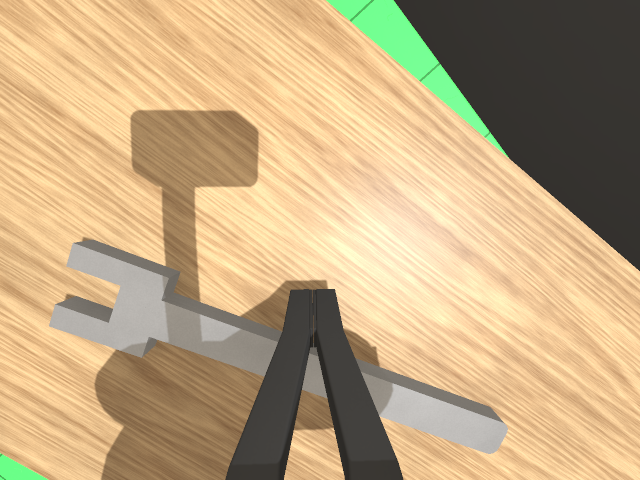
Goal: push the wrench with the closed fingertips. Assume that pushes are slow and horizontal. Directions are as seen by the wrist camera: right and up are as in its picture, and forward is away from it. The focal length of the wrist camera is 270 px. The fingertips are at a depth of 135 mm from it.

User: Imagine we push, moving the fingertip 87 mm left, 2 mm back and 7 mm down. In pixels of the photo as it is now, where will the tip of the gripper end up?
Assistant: [136, 313]

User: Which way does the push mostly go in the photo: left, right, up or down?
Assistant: left

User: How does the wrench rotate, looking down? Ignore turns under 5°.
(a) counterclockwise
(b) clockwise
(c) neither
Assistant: a
